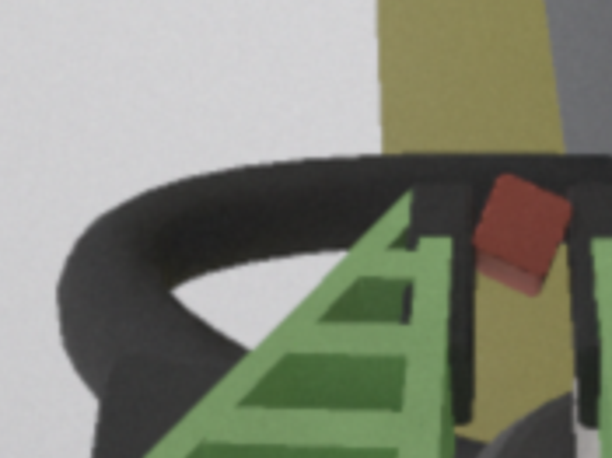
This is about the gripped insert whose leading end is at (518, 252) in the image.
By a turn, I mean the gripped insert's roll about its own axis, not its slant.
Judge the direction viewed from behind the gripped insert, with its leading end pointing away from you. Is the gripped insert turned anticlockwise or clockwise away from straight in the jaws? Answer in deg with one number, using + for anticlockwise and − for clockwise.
-23

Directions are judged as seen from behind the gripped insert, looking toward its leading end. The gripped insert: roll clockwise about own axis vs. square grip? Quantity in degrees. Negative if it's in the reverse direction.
23
